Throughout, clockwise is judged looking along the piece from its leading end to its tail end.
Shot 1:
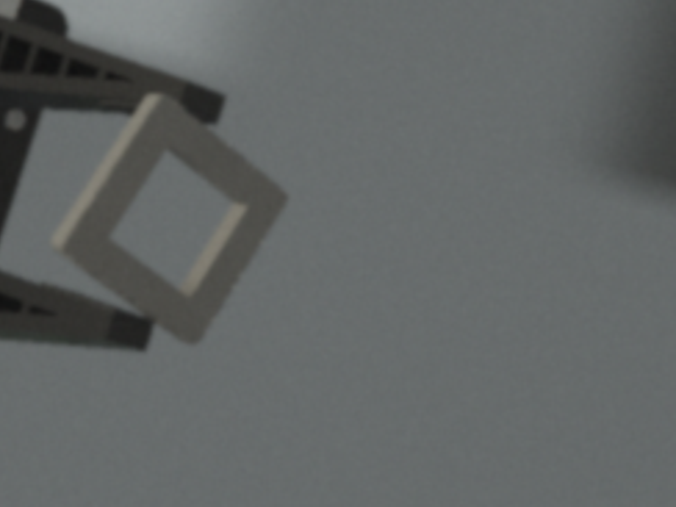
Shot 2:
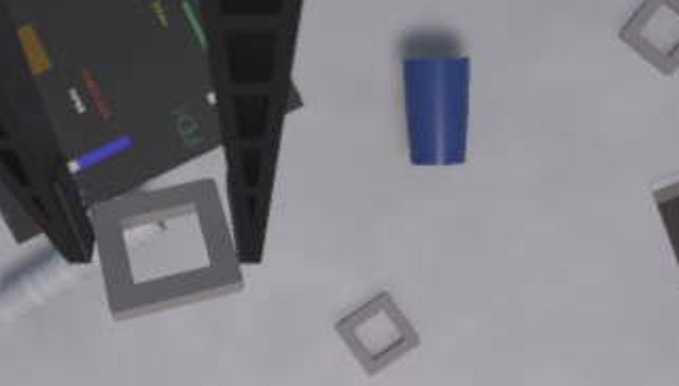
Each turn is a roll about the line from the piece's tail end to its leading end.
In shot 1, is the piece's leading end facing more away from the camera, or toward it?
Toward
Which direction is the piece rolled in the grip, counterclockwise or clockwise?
Clockwise
